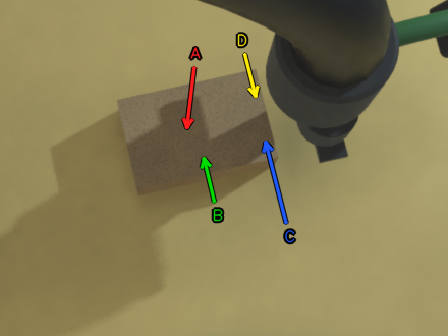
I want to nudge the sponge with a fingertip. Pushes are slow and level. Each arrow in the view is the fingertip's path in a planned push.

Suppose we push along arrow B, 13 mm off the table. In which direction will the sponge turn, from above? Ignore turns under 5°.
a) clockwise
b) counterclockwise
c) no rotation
c
